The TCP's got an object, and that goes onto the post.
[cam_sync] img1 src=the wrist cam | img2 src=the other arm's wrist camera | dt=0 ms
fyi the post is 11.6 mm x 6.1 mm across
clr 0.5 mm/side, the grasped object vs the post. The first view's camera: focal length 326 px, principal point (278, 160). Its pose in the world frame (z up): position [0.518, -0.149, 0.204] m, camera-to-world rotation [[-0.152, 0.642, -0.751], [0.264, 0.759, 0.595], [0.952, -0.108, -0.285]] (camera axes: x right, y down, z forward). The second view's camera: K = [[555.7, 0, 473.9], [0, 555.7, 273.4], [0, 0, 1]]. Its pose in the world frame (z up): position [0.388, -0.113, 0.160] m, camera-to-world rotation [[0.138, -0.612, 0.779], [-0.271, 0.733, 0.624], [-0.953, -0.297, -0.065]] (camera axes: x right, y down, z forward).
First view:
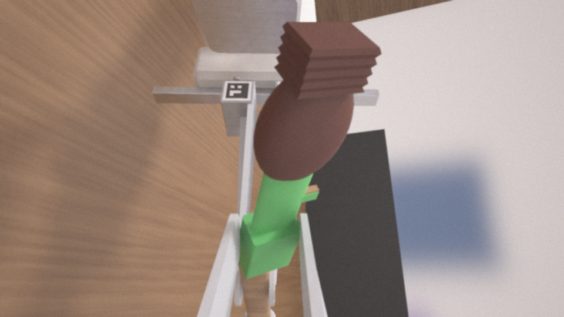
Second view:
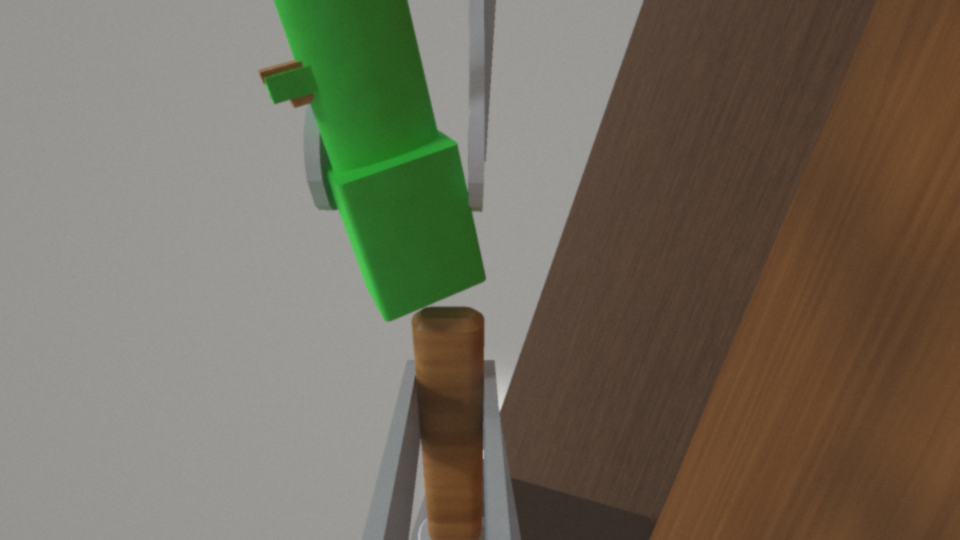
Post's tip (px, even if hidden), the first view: (253, 259)
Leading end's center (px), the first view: (261, 258)
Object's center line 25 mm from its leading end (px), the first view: (274, 218)
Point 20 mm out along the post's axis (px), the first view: (250, 229)
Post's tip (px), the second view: (447, 312)
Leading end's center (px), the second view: (425, 285)
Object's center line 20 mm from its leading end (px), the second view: (391, 166)
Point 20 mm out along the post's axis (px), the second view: (443, 196)
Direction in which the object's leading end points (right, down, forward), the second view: [0.19, 0.82, 0.55]
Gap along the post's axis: 0.40 cm
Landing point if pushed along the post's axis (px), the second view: (427, 305)
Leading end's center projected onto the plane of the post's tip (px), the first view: (262, 263)
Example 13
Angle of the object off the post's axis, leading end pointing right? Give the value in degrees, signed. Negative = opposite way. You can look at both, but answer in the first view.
-11
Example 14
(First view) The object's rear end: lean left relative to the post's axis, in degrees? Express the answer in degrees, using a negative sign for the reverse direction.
-11
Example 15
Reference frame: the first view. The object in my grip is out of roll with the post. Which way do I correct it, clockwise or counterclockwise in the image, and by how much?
Clockwise, by 25°.
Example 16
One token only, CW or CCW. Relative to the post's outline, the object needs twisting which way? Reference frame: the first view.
CW
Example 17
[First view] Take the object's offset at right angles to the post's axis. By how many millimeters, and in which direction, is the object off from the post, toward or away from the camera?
2.2 mm toward the camera
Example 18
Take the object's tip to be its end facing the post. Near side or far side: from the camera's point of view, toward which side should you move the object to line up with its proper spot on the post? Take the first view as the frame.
Far side
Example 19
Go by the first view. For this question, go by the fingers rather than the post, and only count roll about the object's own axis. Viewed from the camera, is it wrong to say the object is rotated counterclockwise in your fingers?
No
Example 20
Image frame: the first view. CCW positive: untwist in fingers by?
-24°
